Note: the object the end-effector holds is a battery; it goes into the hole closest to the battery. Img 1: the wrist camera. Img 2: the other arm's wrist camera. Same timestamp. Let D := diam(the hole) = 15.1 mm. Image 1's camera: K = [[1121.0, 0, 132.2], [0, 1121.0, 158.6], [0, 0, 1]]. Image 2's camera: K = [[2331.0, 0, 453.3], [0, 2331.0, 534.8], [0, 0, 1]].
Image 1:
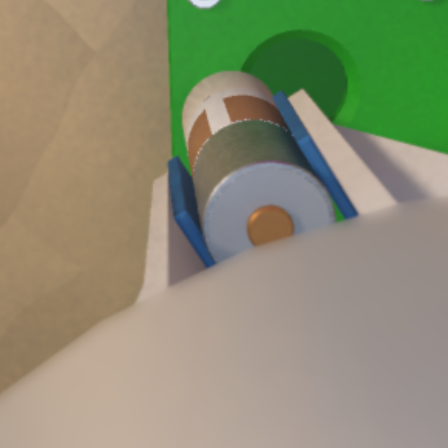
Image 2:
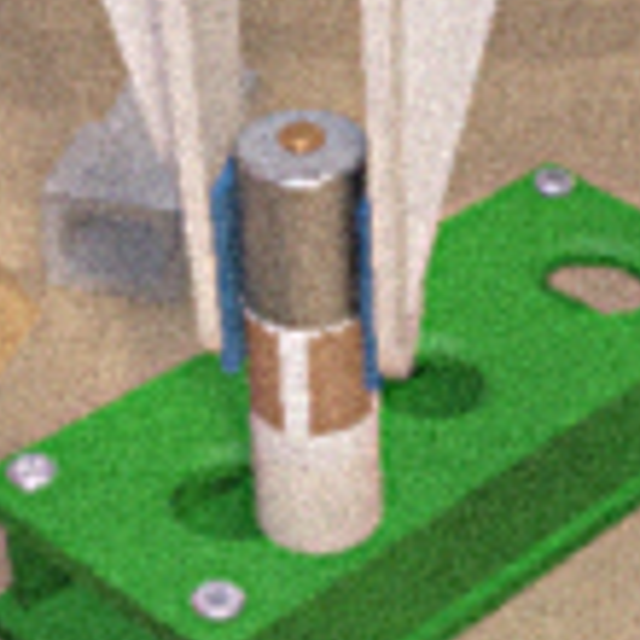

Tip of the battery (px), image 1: (229, 117)
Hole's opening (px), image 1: (298, 90)
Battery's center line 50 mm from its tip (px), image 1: (269, 226)
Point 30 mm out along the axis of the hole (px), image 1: (324, 153)
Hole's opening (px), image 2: (236, 490)
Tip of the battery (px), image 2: (319, 514)
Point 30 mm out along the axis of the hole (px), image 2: (235, 278)
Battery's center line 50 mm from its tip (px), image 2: (301, 142)
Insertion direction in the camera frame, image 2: [-0.06, 0.76, 0.65]
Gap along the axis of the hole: 0.5 mm
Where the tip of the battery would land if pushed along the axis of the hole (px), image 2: (319, 517)
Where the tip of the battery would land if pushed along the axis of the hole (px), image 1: (229, 116)
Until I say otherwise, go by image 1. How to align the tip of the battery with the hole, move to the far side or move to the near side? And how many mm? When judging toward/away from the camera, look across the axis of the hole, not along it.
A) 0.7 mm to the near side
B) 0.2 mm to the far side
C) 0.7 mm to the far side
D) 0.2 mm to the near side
A
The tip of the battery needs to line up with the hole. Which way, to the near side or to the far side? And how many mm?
Near side, 0.7 mm
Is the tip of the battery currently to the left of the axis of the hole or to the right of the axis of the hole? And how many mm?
Left, 10.8 mm
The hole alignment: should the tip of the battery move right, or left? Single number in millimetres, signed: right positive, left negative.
10.8
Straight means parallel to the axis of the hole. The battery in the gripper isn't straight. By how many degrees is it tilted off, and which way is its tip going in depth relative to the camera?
2°, tip away from the camera
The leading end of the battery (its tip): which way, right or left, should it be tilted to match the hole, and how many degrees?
Right, 3°
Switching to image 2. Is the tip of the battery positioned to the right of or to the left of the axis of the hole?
Right
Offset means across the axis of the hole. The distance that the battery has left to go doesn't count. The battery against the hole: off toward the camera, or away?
toward the camera
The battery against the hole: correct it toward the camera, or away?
away
